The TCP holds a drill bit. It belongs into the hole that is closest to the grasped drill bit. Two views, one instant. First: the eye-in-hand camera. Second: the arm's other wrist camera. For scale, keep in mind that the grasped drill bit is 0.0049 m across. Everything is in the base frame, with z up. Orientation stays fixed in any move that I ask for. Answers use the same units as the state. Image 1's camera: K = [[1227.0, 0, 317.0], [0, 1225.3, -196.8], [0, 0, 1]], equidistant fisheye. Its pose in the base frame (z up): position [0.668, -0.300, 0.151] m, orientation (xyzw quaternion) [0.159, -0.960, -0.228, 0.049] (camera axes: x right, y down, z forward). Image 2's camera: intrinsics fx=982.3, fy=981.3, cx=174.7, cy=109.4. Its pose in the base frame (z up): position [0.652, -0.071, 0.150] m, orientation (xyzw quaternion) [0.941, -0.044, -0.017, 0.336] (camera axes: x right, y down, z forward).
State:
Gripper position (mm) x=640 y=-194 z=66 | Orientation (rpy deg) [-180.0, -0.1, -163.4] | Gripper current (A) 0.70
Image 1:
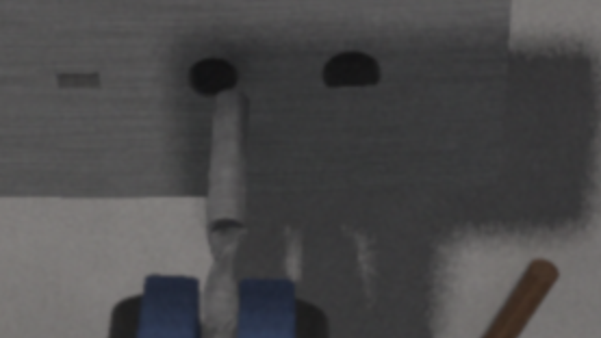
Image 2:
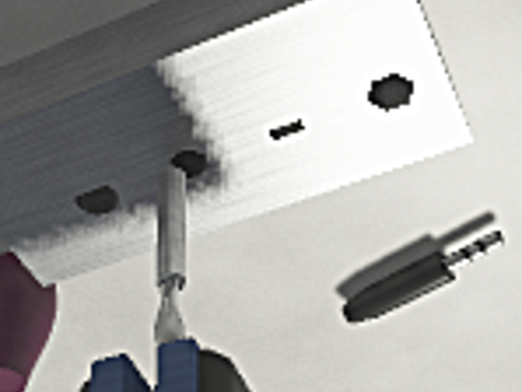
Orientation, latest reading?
[-180.0, -0.1, -163.4]
